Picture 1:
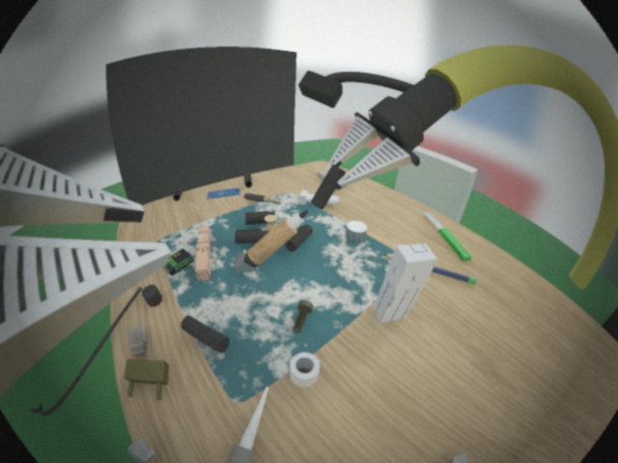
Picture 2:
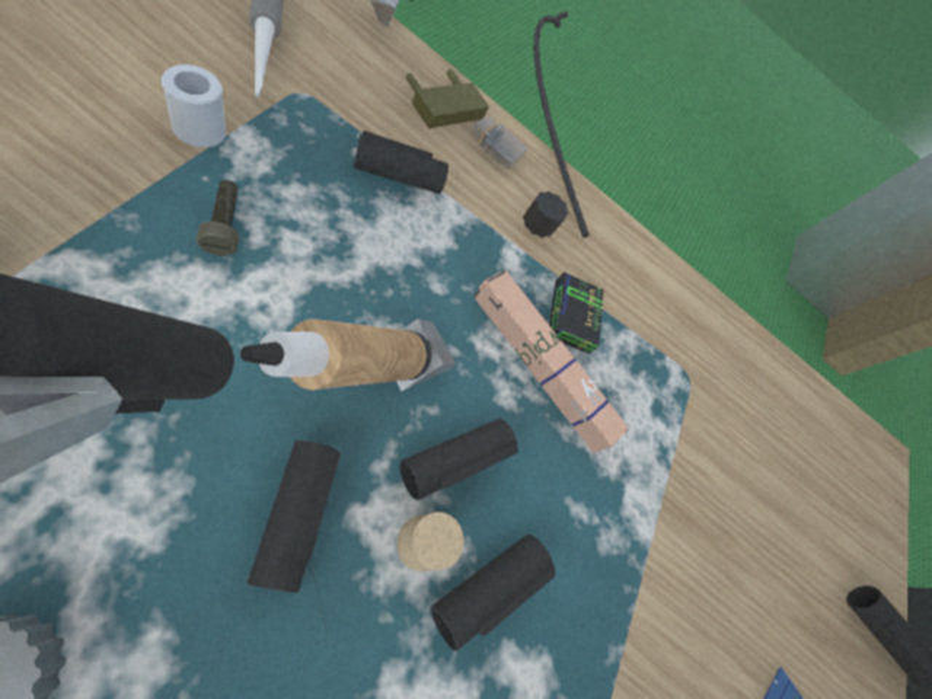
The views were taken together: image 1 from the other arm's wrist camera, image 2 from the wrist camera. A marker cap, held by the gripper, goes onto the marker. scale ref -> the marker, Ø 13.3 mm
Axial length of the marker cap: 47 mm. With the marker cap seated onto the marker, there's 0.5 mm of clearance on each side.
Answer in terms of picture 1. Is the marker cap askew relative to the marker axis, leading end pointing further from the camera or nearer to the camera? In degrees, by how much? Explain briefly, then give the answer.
If it were straight, the marker cap would be seen about 83° from end-on
It's seen about 78° from end-on
Its tail end leans 83 - 78 = 5° nearer to the camera, so its leading end points further from the camera
Final answer: Further, 5 deg
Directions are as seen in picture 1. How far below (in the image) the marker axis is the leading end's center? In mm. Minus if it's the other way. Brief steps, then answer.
Leading end at (316,205), marker at (307,211)
Gap along the axis ≈ 11.6 mm
Pushed straight on, it lands at (308,212)
Its miss has a component of 1.9 px toward the bottom of the picture
Scale that way ≈ 0.92 px/mm
Offset = 1.9 / 0.92 = 2.1 mm
Final answer: 2.1
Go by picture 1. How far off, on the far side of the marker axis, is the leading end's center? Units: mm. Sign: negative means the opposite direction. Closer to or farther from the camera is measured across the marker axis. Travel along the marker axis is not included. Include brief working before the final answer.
Picture 1: leading end at (316,205), marker at (307,211)
Picture 2: leading end at (199,362), marker at (246,353)
Let g be the gap along the axis, d the offset away from picture 1's camera, and s the offset downward in picture 1
s ≈ 2.0 mm
In picture 1 it looks 11.8 mm out along the axis: 0.98 g + 0.18 d = 11.8
In picture 2 it looks 2.1 mm across the axis (down is positive): 1.0 d + 0.02 s = 2.1
Solving: g = 11.7 mm, d = 2.1 mm
Final answer: 2.1
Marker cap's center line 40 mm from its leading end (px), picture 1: (336,173)
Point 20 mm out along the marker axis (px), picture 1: (321,199)
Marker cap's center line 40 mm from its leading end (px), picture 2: (28,341)
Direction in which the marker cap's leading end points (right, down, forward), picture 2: [0.04, 0.09, 0.99]
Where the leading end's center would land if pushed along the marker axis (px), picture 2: (239,362)
